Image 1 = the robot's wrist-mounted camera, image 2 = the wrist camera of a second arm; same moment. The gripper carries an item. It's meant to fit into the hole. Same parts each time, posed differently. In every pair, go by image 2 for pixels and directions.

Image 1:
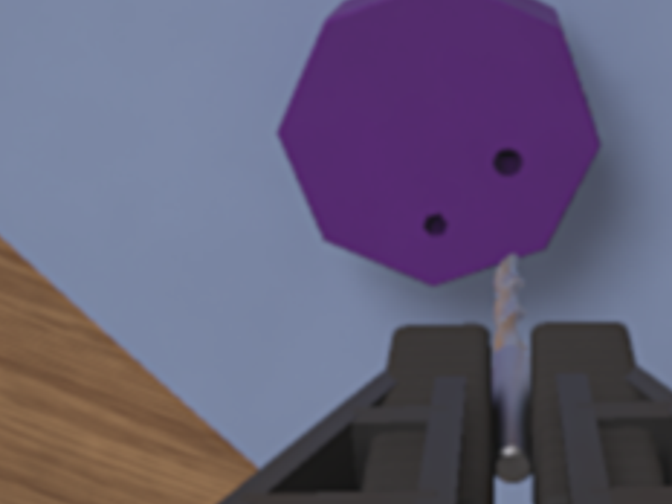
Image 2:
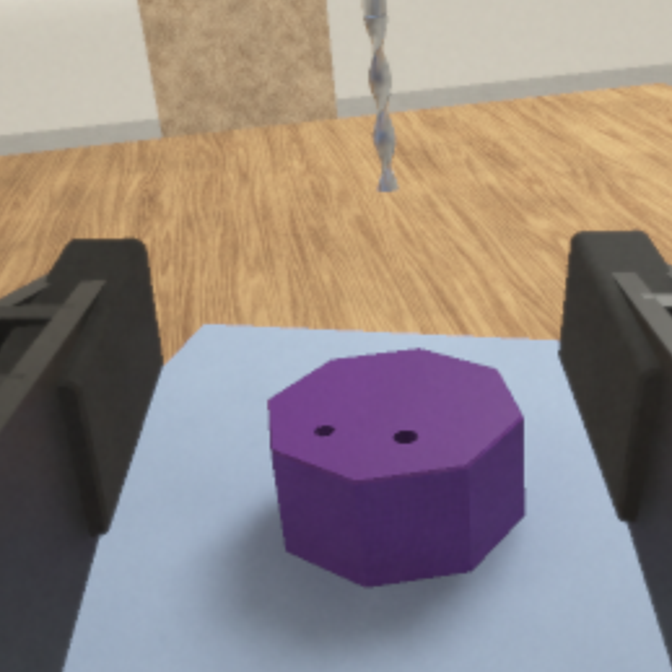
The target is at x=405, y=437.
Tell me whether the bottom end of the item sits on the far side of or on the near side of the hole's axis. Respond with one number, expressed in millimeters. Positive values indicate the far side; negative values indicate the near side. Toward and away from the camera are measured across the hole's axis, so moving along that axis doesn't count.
0.0

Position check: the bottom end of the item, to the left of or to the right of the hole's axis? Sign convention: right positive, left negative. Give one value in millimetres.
0.0
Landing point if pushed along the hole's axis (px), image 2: x=405, y=437
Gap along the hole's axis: 52.8 mm

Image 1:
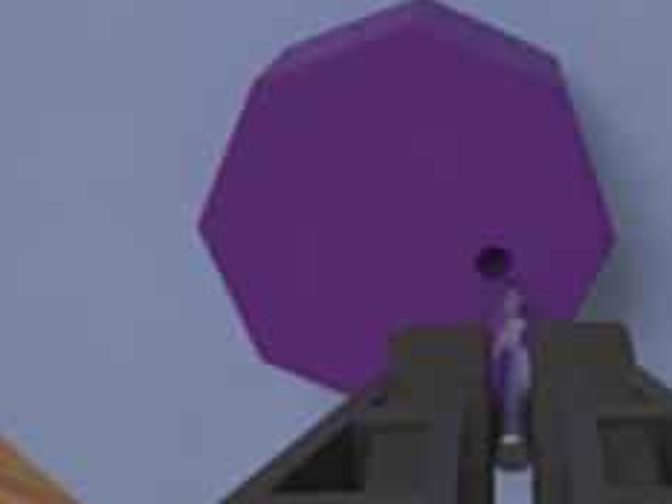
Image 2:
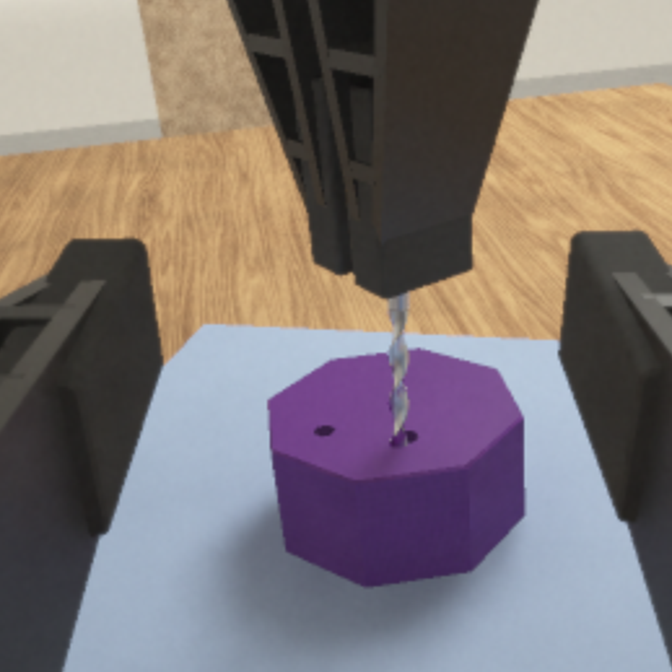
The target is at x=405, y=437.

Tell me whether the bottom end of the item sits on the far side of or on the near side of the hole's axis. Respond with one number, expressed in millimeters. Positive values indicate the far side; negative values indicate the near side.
-3.4

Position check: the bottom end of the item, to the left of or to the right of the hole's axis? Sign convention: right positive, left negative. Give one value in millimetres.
-1.6
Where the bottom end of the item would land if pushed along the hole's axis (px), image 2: x=398, y=446
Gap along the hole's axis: 0.3 mm

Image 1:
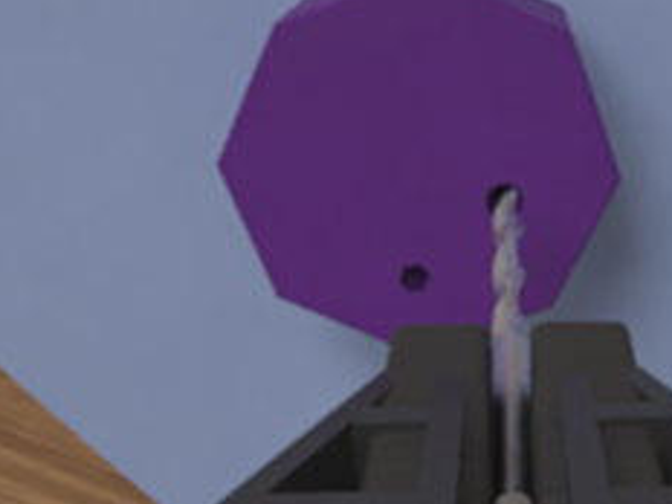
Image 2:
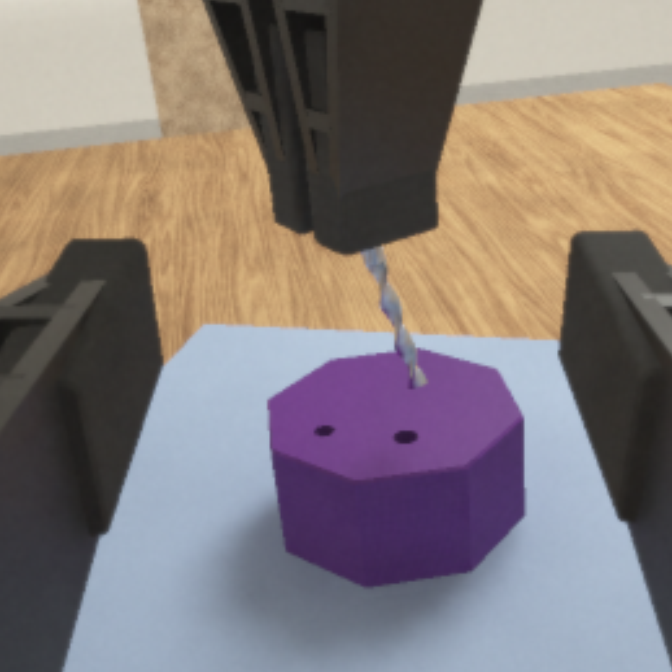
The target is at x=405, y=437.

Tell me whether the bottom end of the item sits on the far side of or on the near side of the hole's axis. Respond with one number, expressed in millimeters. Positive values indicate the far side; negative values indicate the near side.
+1.6

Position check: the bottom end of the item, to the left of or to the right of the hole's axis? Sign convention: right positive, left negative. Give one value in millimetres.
+3.2
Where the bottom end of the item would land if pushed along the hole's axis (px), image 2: x=420, y=431
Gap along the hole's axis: 11.3 mm

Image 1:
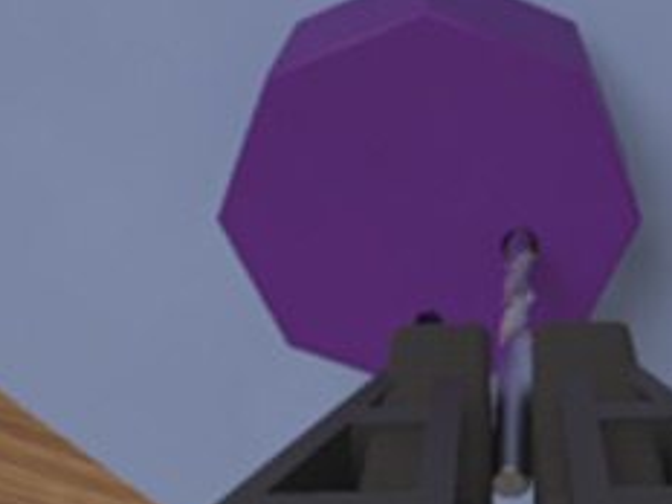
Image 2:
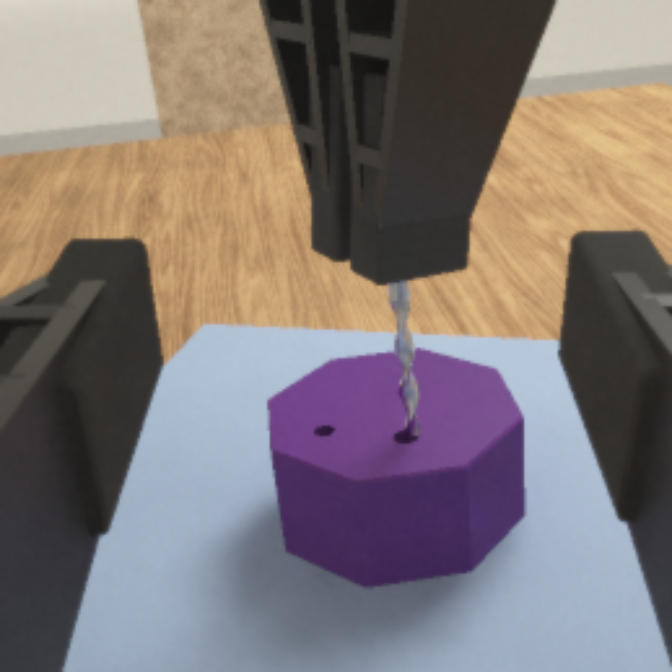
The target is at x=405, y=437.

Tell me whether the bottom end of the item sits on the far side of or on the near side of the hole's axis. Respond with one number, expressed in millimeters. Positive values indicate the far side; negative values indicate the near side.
+0.7

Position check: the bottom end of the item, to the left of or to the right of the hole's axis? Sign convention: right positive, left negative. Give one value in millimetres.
+1.5
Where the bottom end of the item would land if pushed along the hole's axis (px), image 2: x=412, y=434
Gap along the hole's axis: 0.2 mm

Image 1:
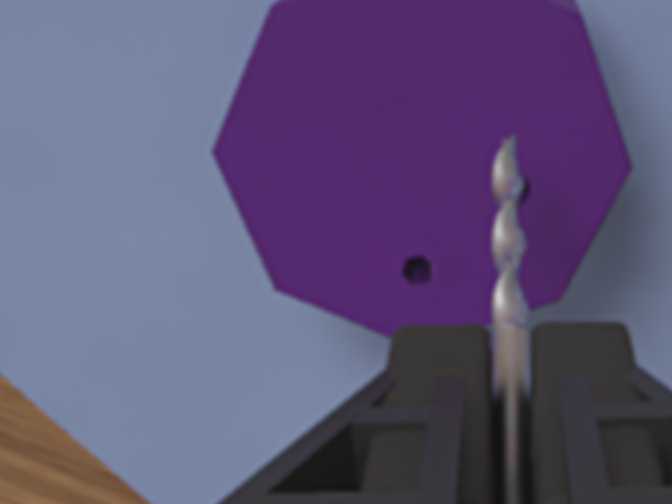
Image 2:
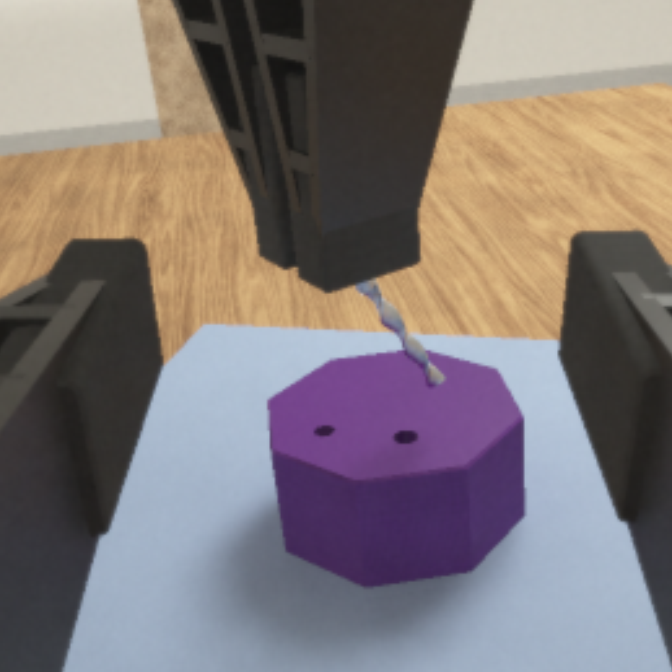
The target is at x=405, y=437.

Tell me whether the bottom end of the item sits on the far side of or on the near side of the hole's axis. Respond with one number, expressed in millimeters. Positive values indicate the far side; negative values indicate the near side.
+5.4

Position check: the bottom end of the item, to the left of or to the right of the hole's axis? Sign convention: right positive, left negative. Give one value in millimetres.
+7.1
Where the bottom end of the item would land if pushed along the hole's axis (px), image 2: x=438, y=421
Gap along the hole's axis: 9.4 mm
